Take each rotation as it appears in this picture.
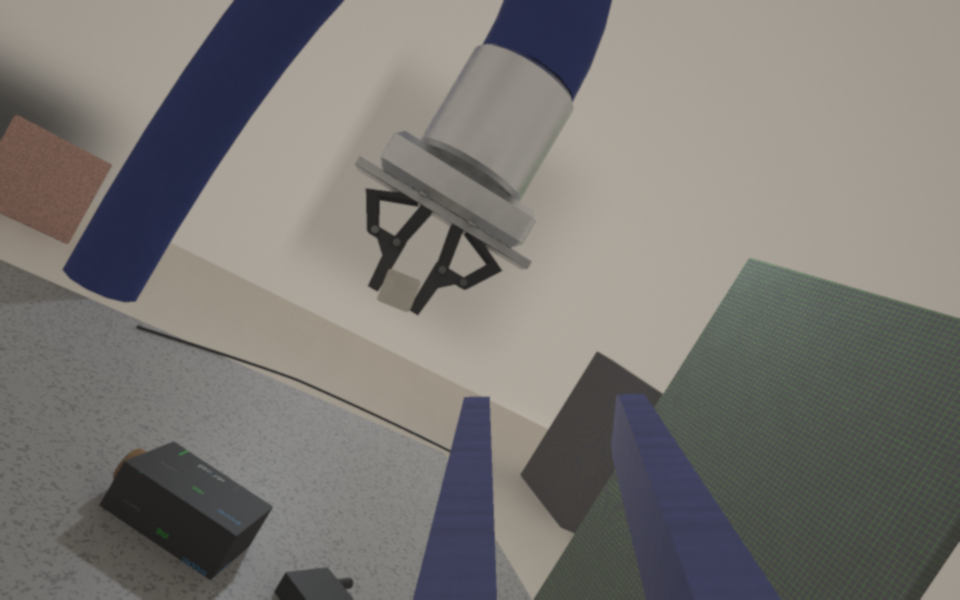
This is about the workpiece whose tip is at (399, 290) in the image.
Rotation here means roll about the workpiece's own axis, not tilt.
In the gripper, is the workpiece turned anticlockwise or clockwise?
Anticlockwise
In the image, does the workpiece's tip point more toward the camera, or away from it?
Toward
